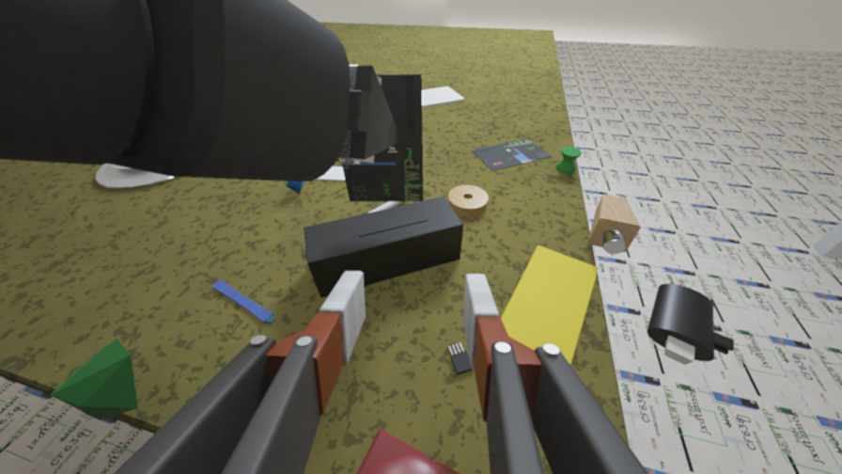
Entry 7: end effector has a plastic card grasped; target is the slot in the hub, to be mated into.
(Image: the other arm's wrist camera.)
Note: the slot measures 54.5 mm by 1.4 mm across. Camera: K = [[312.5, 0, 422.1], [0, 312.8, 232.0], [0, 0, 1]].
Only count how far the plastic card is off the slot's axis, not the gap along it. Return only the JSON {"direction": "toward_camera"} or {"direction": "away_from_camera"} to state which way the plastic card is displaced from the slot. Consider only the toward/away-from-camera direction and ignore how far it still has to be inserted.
{"direction": "away_from_camera"}

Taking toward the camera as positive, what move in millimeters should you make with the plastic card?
7 mm

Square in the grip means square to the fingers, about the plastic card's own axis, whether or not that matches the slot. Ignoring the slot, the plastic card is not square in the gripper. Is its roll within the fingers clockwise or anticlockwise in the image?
Anticlockwise

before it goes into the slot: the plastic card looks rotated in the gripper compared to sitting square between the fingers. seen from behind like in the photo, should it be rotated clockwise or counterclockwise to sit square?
clockwise

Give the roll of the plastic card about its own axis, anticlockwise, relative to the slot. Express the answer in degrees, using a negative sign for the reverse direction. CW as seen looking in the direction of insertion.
-20

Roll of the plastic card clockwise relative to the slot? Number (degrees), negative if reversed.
+20

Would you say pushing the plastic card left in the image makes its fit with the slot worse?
Yes

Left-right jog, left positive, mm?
-4 mm
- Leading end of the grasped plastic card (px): [386, 201]
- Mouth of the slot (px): [394, 228]
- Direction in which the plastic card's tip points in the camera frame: [0.01, 0.74, 0.68]
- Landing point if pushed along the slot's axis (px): [388, 222]
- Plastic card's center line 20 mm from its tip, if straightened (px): [383, 178]
